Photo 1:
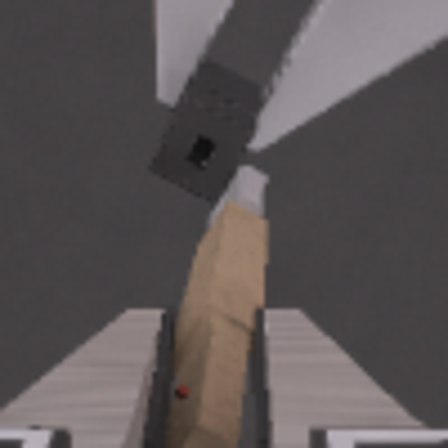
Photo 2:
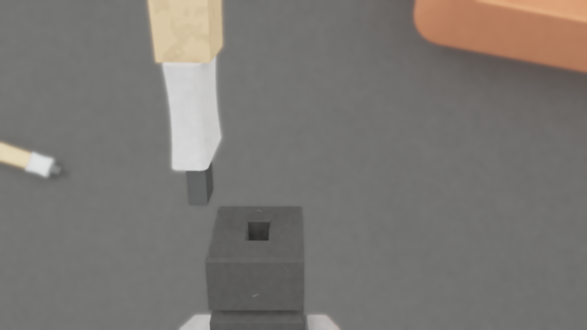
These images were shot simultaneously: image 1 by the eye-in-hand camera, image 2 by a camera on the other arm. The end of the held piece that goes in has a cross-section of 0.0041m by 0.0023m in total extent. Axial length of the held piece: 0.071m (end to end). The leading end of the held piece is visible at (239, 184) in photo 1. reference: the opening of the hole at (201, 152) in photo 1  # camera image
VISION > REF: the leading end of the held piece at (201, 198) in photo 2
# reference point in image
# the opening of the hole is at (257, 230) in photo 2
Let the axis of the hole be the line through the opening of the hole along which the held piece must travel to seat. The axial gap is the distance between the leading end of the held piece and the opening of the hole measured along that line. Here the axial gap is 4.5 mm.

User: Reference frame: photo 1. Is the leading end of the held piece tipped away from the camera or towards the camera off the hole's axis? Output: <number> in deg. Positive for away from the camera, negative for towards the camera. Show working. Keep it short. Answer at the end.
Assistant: Leading end at (239, 184)
50 mm back along its center line: (213, 352)
If it were straight, that would be at (213, 352)
The difference has a component of 0.0 px towards the camera
At about 8.18 px/mm, that's 0.0 / 8.18 = 0.0 mm
Its tail end leans asin(0.0 / 50) = 0° that way
=> 0
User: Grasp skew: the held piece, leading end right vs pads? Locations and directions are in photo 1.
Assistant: yes
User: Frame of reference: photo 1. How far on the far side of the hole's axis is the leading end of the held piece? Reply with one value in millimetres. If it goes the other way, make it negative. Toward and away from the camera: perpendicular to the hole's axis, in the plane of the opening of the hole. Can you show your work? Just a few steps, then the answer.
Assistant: Photo 1: leading end at (239, 184), hole at (201, 152)
Photo 2: leading end at (201, 198), hole at (257, 230)
Let g be the gap along the axis, d the offset away from photo 1's camera, and s the offset to the right in photo 1
s ≈ 6.5 mm
In photo 1 it looks 3.1 mm out along the axis: 0.34 g + 0.94 d - 0.05 s = 3.1
In photo 2 it looks 4.2 mm out along the axis: 0.86 g + 0.5 d - 0.11 s = 4.2
Solving: g = 4.6 mm, d = 2.0 mm
=> 2.0
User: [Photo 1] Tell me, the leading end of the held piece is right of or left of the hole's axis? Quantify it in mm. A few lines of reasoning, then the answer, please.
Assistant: Leading end at (239, 184), hole at (201, 152)
Gap along the axis ≈ 4.5 mm
Pushed straight in, it lands at (241, 173)
Its miss has a component of 43.6 px right
Scale that way ≈ 6.7 px/mm
Offset = 43.6 / 6.7 = 6.5 mm
=> right, 6.5 mm
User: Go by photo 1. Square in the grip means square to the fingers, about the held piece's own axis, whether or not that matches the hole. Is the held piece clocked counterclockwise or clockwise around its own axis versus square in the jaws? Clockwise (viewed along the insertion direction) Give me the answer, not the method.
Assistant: clockwise
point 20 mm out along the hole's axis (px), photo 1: (188, 202)
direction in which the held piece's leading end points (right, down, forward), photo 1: [0.03, -0.39, 0.92]
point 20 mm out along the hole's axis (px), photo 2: (253, 75)
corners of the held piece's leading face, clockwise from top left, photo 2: (195, 190), (213, 190), (207, 206), (188, 205)
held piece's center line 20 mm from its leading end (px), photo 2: (189, 35)
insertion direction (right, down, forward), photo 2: [0.00, 0.91, 0.41]
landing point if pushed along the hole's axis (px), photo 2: (203, 229)
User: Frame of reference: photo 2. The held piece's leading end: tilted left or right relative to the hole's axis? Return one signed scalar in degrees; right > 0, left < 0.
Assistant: 0
